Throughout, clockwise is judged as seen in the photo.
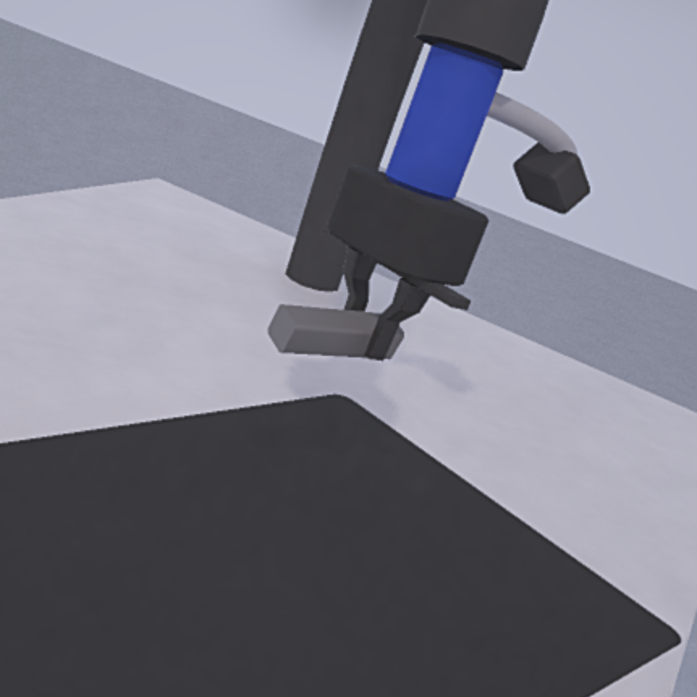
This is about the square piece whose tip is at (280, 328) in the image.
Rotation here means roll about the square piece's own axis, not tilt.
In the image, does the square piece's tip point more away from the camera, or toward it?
Toward
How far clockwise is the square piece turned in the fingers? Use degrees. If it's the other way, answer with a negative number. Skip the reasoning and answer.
16
